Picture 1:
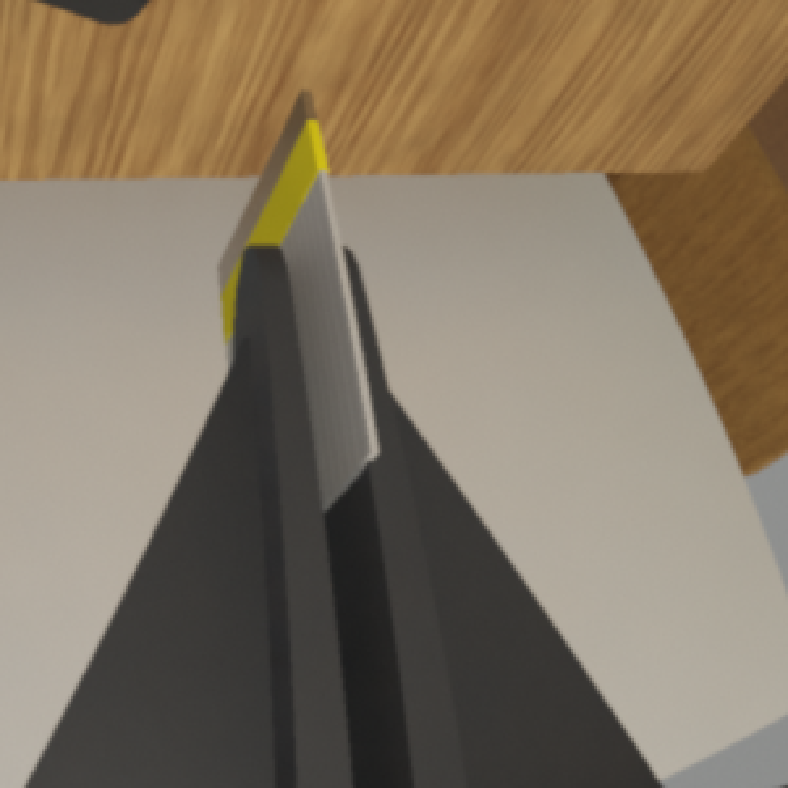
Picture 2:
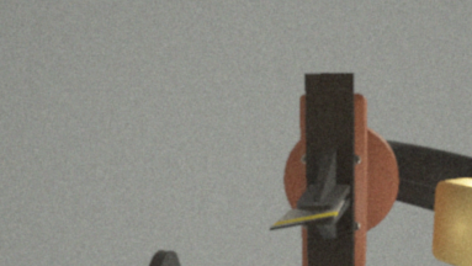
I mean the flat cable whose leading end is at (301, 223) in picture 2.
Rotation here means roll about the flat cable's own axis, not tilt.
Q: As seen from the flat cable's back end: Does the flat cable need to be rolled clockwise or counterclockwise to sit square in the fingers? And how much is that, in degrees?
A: Counterclockwise, 11.5°
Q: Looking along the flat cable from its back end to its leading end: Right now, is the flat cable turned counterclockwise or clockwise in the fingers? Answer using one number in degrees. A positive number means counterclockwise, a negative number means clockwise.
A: -11.5
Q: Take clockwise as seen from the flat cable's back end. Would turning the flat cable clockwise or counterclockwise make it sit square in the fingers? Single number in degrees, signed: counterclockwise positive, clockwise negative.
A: +11.5
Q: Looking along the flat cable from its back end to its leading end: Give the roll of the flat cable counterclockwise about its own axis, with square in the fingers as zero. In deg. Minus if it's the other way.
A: -11.5
